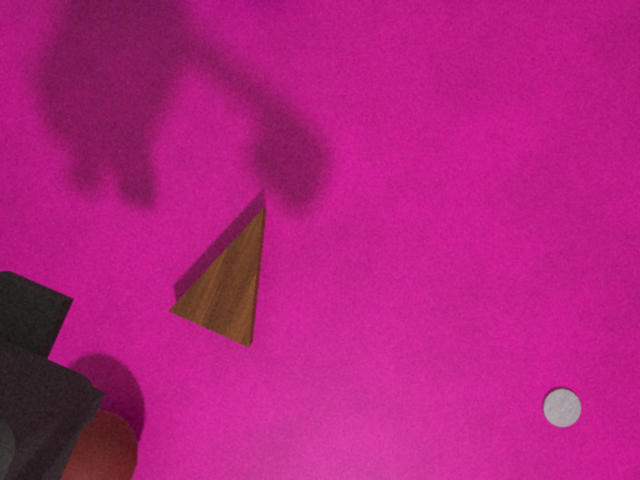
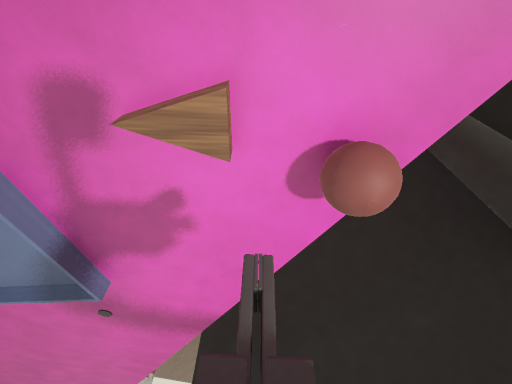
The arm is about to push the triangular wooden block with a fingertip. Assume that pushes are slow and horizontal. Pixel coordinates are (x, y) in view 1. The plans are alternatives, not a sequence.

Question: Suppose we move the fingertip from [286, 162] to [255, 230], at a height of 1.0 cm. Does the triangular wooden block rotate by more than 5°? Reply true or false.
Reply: false

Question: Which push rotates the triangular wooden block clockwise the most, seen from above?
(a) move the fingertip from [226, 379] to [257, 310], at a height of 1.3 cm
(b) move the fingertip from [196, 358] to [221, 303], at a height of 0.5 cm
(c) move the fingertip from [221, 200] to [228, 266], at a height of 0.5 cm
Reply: (c)

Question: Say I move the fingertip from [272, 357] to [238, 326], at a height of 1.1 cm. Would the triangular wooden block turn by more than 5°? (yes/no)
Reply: yes

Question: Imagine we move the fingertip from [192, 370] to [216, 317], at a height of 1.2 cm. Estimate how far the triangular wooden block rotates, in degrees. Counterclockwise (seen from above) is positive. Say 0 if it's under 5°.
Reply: 0

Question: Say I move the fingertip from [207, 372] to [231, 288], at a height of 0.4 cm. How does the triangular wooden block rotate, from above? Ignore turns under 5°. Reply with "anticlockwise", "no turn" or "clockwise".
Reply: no turn

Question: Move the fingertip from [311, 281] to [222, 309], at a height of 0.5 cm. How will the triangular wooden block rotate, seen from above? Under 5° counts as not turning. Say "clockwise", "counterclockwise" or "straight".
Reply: clockwise

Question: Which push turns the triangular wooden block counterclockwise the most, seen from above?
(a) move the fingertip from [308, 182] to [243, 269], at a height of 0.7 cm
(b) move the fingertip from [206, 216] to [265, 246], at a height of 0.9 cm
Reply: (a)

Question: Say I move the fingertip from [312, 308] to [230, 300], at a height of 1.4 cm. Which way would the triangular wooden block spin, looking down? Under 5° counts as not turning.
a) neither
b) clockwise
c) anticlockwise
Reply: b
